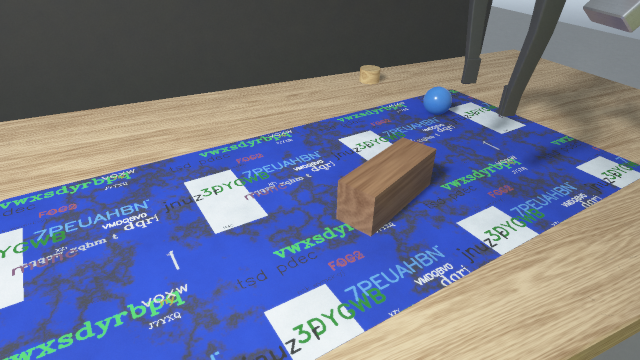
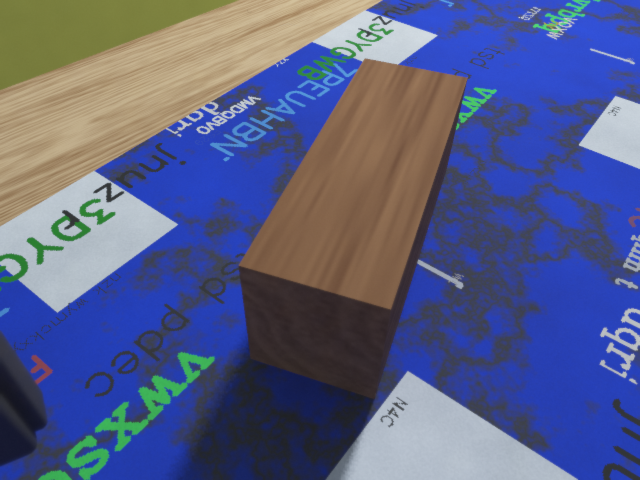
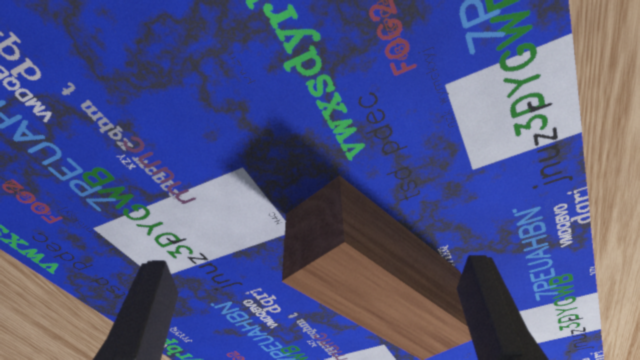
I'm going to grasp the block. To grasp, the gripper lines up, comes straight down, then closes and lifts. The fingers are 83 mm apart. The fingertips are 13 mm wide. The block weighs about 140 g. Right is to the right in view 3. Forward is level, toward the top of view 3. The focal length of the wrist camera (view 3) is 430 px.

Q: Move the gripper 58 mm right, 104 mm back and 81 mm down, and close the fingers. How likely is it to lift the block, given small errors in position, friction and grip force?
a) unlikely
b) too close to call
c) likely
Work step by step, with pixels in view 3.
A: Open fingertips: [345, 267] and [485, 265]
Their height above the table: 19 mm
Way in: a finger hits the block at [339, 300].
Answer: a

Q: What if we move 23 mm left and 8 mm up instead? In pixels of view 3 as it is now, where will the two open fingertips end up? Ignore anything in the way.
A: [80, 303] and [384, 298]

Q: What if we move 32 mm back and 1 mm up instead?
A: [194, 337] and [441, 333]
